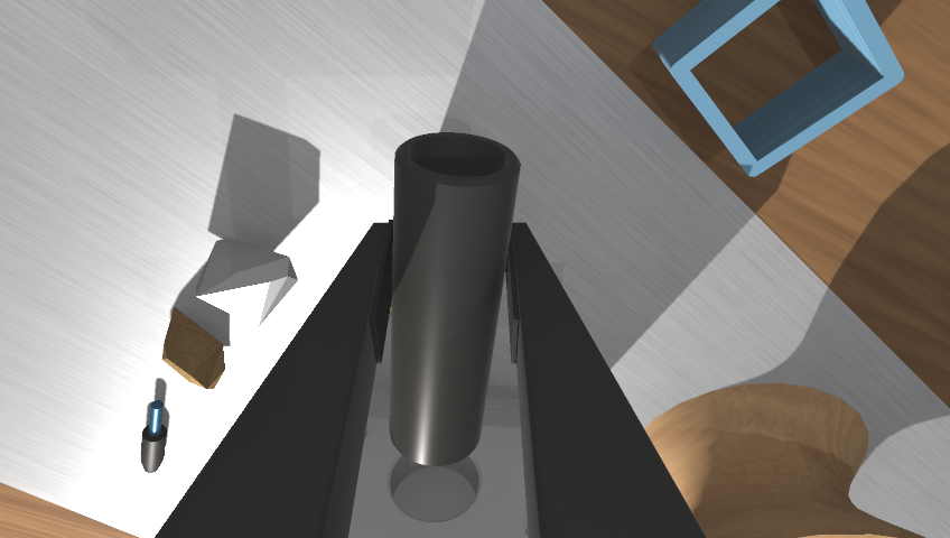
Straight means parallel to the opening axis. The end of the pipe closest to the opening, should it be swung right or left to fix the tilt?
It should be swung right.
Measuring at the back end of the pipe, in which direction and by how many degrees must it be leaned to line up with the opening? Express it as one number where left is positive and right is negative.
+3°
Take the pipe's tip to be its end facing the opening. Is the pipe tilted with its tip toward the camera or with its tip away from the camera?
It's tilted 3° with its tip toward the camera.
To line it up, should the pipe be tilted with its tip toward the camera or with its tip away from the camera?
Tilt it 3° with its tip away from the camera.
